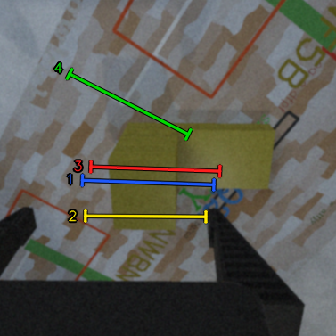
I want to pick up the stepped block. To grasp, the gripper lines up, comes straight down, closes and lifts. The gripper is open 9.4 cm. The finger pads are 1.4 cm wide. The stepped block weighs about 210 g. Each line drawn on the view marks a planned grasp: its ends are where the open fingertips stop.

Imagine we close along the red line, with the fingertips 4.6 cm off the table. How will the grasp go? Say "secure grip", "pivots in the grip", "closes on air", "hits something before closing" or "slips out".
secure grip
